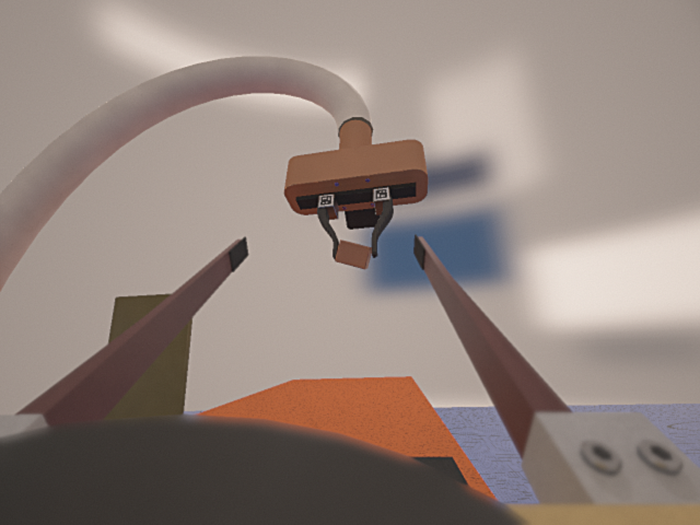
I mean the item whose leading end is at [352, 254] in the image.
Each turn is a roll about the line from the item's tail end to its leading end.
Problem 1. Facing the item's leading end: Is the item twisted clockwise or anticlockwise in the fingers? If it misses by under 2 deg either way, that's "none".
Clockwise
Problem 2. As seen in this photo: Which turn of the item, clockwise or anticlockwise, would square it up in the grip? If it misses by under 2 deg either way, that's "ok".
Anticlockwise
